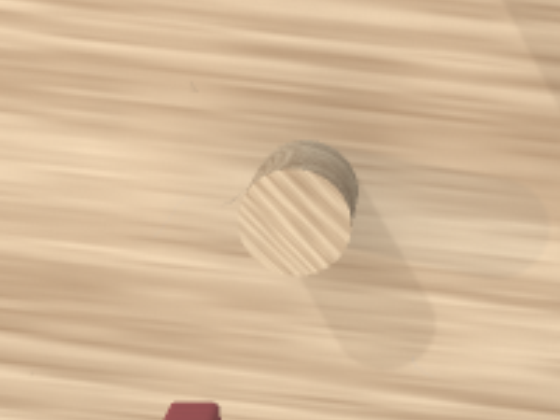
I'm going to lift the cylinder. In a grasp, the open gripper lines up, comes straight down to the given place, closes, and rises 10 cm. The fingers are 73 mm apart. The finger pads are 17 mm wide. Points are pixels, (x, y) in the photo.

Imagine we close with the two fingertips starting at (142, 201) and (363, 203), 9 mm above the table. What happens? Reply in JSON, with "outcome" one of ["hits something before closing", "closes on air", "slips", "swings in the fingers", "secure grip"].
{"outcome": "secure grip"}
